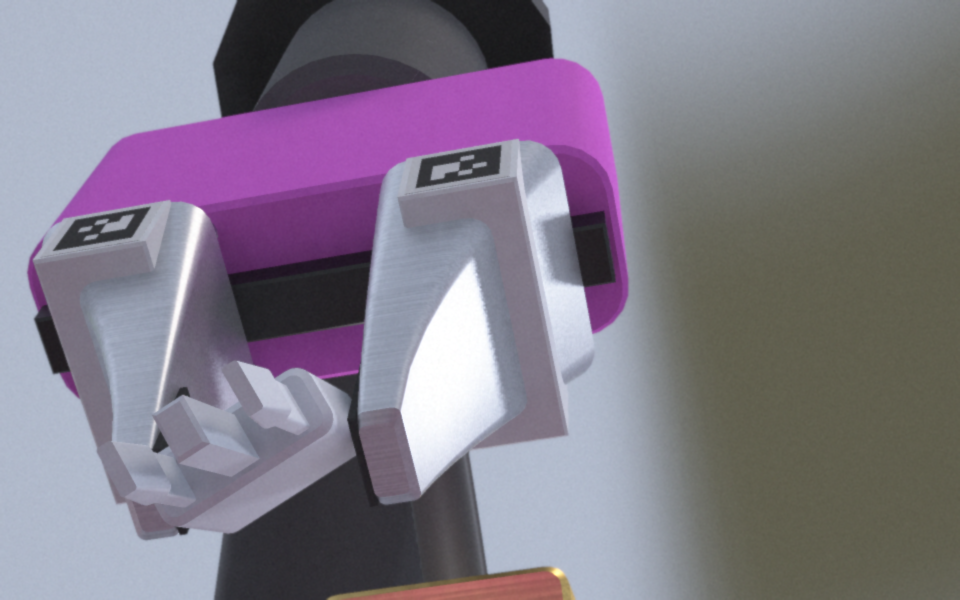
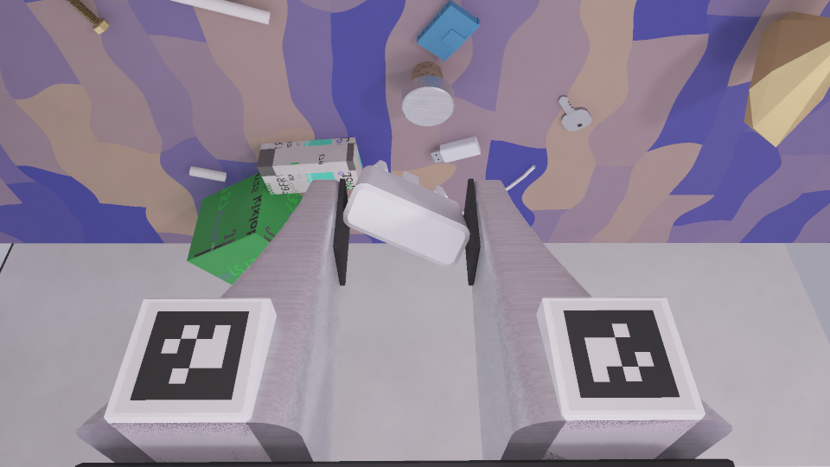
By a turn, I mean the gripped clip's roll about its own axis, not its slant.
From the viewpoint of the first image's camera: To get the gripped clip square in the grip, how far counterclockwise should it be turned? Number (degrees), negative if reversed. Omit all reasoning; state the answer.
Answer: -24
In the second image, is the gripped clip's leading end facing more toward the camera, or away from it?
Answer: away
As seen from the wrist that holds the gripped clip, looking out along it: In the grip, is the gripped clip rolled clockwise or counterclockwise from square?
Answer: clockwise
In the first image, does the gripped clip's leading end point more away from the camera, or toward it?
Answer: toward
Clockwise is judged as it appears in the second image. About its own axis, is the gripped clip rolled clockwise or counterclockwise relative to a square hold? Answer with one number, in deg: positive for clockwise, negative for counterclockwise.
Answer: +24
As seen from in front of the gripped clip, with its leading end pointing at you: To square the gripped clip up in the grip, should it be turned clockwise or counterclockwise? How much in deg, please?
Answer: clockwise, 24°
